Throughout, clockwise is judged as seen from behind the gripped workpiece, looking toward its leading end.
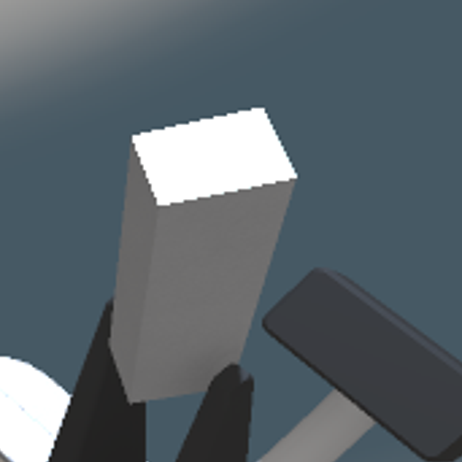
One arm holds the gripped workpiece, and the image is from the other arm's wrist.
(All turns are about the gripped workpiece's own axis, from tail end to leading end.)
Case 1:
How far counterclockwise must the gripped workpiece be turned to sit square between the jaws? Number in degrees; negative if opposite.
-31
